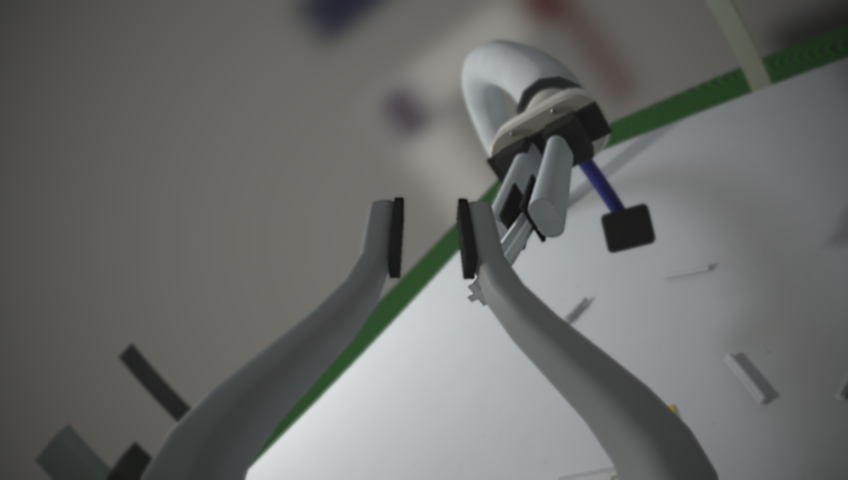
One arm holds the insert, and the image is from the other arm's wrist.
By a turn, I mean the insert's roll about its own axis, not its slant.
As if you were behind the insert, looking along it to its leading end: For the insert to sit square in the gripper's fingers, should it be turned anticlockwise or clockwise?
anticlockwise
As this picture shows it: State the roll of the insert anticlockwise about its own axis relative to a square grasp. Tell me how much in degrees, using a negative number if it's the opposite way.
10
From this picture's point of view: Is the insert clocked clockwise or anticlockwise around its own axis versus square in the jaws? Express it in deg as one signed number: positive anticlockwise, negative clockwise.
10
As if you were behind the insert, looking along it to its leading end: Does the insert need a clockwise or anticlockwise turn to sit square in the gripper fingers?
anticlockwise
